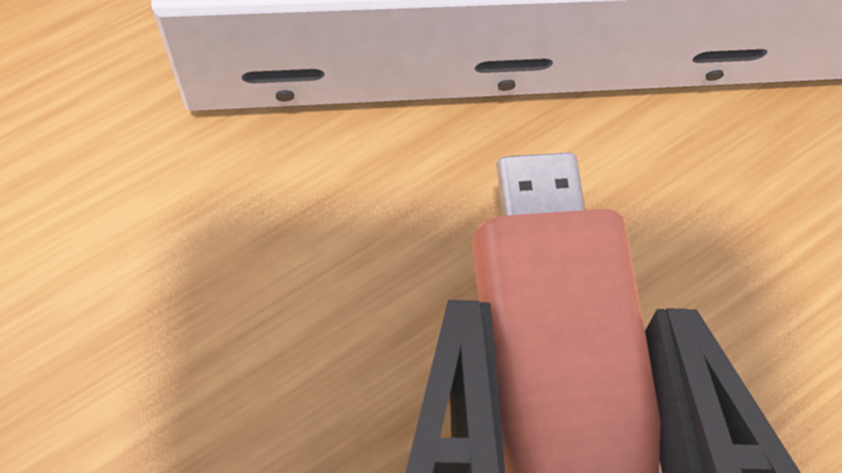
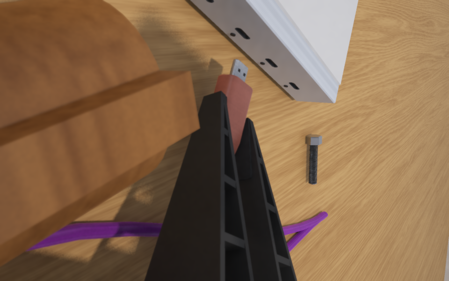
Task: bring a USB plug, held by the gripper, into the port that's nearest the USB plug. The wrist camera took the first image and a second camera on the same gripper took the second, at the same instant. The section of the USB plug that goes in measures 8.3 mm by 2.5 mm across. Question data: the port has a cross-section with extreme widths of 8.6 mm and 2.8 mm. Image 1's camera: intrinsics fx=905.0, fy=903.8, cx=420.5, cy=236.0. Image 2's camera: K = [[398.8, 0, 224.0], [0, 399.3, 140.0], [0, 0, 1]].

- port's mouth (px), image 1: (513, 65)
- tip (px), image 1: (536, 157)
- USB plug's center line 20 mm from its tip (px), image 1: (565, 355)
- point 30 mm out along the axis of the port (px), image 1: (554, 343)
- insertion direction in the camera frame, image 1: [-0.10, -0.95, 0.29]
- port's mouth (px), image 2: (242, 33)
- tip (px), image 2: (241, 63)
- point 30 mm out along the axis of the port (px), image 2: (222, 112)
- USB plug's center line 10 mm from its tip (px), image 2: (234, 90)
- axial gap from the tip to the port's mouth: 12 mm
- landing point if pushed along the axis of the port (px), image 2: (248, 33)
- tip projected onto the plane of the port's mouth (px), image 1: (520, 54)
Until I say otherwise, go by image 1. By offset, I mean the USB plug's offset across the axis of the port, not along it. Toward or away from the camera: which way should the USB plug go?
Away from the camera
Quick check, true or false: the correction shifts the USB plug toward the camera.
False
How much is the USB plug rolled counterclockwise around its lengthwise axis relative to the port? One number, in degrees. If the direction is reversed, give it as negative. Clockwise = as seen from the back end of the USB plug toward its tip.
0
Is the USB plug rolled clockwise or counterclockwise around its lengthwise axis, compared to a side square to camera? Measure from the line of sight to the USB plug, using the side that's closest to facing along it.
clockwise
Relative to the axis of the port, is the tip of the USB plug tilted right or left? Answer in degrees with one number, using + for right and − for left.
0
